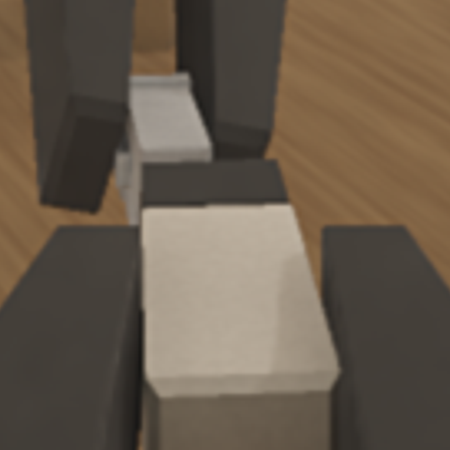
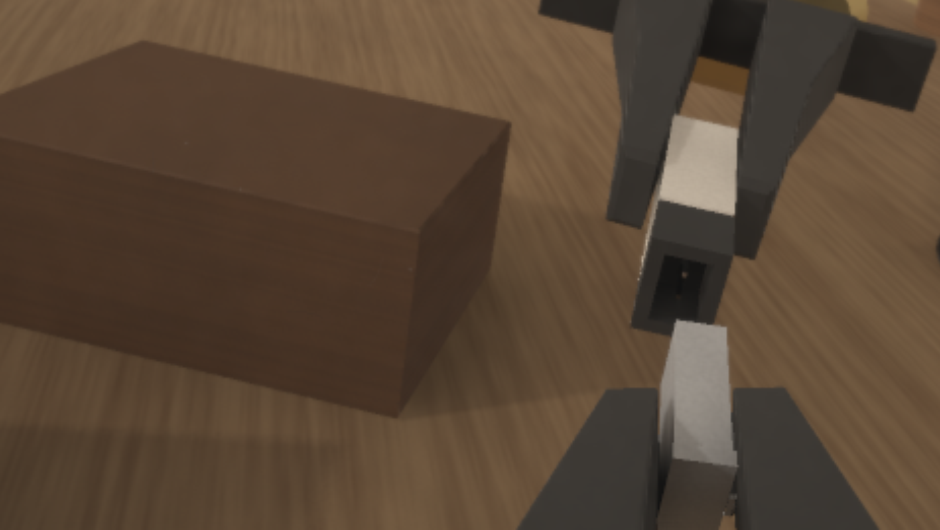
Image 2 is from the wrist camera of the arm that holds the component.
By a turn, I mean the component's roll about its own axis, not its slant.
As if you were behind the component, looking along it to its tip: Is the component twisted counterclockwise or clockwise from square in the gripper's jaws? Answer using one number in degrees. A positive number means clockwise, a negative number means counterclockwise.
+11

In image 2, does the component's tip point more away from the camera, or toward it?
away

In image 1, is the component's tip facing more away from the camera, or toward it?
toward
